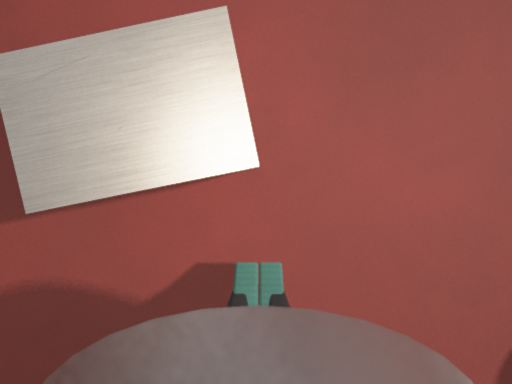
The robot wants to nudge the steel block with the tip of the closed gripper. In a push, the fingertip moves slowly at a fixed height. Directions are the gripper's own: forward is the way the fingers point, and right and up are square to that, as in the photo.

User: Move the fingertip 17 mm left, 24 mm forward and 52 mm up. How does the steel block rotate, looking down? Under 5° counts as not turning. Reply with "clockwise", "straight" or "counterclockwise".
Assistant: counterclockwise

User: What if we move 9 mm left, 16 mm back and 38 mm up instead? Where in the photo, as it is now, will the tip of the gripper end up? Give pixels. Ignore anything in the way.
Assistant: (217, 193)
